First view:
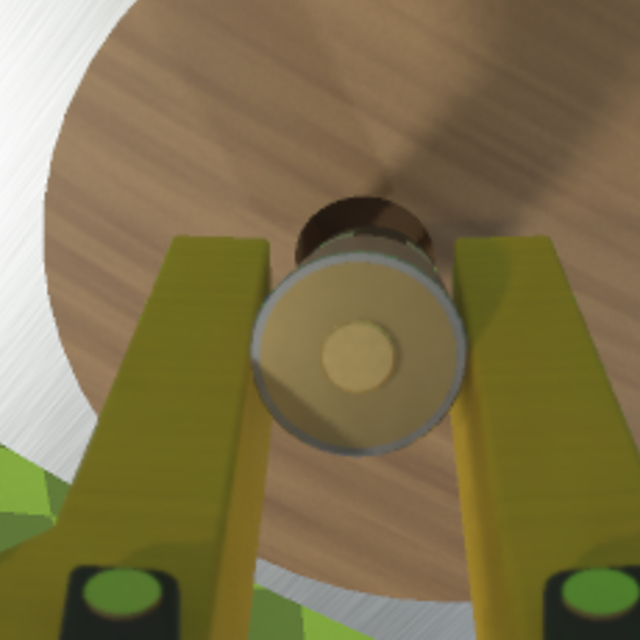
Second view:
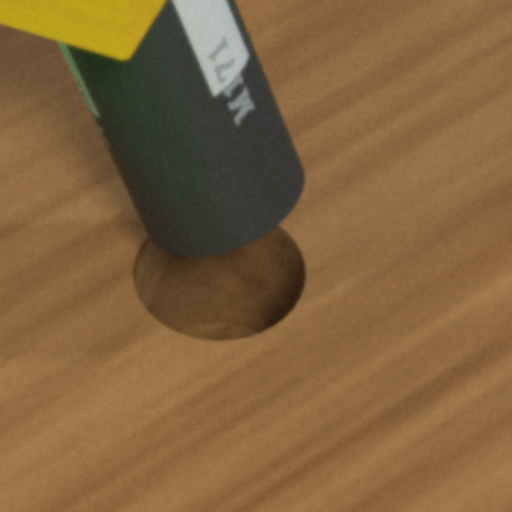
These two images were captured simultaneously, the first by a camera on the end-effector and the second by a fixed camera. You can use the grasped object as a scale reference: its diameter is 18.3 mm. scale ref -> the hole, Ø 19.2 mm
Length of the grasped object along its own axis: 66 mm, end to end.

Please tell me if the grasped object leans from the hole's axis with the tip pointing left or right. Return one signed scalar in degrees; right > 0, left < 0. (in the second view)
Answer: 19.4

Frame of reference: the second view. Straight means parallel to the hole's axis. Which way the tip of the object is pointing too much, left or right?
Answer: It points too much to the right.

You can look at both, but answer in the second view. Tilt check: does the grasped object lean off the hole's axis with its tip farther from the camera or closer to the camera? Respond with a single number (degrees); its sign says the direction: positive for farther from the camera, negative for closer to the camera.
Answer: -9.9

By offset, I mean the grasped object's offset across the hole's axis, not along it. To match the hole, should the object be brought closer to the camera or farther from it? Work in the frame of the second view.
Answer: Closer
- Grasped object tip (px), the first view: [370, 293]
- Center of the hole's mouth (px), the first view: [364, 259]
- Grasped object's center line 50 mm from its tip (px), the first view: [361, 336]
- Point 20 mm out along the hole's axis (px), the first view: [355, 324]
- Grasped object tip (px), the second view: [225, 200]
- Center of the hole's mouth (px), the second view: [219, 272]
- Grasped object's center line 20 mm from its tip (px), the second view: [162, 57]
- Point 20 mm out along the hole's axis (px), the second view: [220, 150]
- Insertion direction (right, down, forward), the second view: [-0.02, 0.69, 0.72]
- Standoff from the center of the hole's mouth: 10.7 mm
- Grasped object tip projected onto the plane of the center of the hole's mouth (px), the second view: [224, 264]
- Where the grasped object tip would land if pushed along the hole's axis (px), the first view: [374, 260]

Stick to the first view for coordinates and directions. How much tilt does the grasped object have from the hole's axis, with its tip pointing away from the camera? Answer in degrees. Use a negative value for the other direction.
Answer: 21.7

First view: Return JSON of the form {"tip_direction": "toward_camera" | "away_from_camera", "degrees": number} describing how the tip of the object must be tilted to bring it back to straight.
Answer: {"tip_direction": "toward_camera", "degrees": 21.7}
